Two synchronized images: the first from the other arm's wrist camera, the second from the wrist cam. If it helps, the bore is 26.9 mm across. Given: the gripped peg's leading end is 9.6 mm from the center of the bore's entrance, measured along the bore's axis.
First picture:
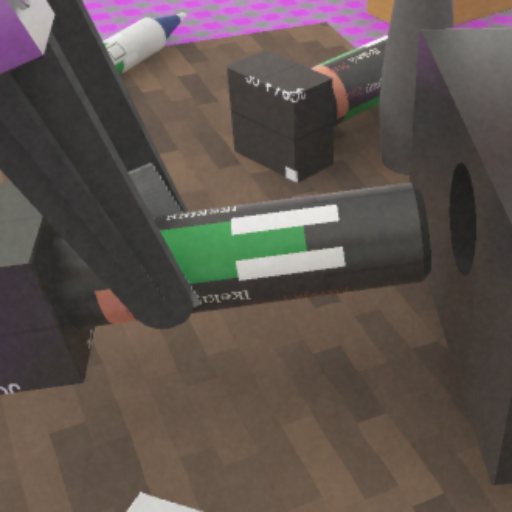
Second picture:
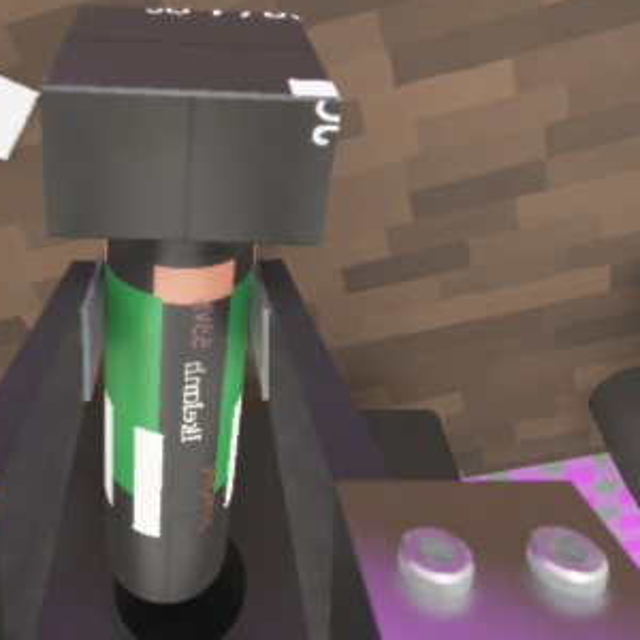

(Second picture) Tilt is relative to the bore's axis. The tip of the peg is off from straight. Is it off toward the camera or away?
toward
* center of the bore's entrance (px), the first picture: [462, 219]
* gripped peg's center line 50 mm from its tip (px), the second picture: [175, 351]
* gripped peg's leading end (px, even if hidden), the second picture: [165, 548]
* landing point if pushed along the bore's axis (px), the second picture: [165, 573]
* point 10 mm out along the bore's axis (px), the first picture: [421, 222]
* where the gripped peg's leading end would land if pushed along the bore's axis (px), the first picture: [464, 229]
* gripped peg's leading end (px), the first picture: [424, 231]
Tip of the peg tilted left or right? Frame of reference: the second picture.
Left
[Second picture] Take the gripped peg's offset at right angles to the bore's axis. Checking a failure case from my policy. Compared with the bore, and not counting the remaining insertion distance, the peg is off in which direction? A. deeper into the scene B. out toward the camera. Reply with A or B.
A
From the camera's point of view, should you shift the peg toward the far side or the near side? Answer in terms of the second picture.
The near side
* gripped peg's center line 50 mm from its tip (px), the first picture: [213, 259]
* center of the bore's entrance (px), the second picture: [179, 578]
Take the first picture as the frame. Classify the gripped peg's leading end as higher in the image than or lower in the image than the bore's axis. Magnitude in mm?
lower, 2.3 mm
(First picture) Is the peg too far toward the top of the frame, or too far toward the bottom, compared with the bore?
Too far toward the bottom
